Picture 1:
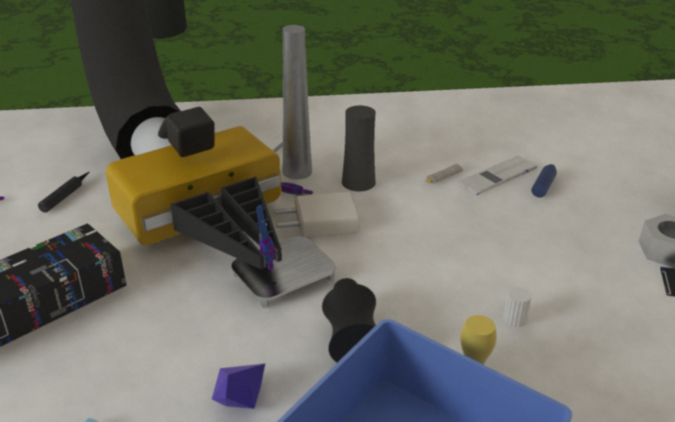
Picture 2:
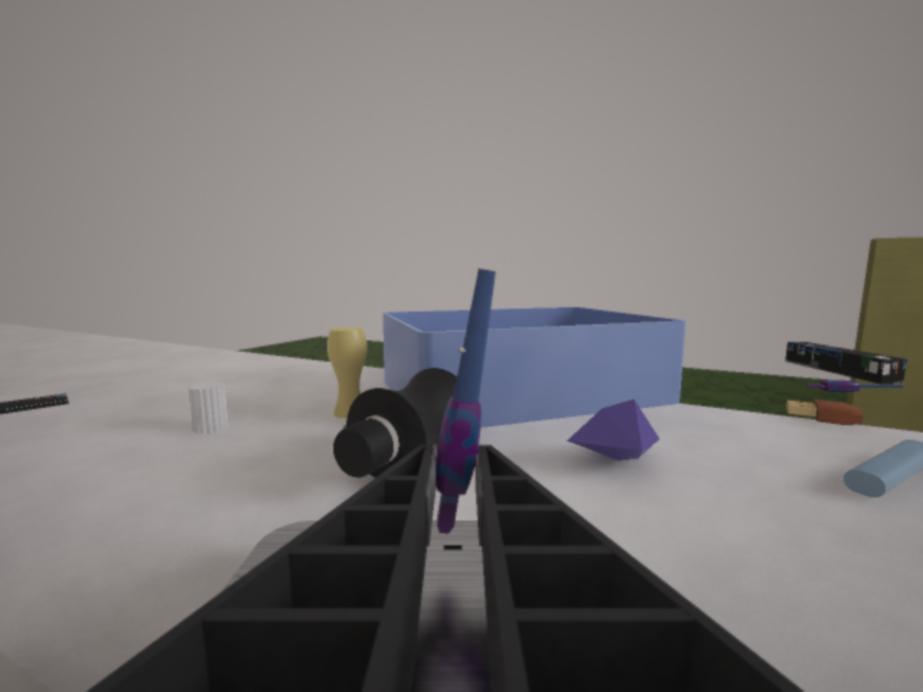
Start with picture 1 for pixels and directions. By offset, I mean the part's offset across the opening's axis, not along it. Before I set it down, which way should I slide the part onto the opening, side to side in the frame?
Right
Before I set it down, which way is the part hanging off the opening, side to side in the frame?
Left
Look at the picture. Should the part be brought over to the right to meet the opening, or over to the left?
right
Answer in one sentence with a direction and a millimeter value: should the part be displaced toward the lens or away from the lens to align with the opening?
It should be displaced 6.2 mm toward the lens.
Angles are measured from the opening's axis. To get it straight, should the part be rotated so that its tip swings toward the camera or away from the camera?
Toward the camera
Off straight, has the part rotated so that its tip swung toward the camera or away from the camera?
Away from the camera
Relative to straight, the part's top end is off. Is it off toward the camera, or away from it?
toward
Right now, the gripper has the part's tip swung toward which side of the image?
Right
